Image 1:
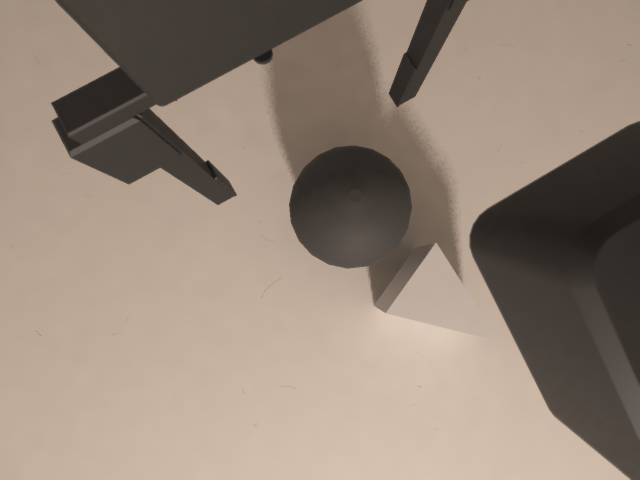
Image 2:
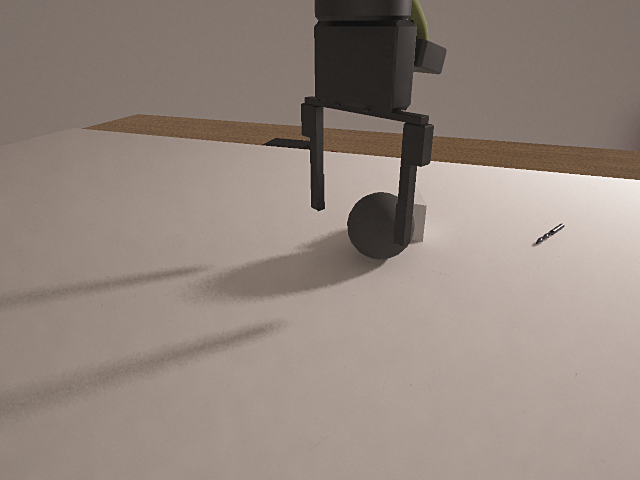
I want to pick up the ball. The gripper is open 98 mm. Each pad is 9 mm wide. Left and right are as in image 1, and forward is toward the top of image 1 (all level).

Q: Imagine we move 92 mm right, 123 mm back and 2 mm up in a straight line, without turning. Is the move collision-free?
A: Yes
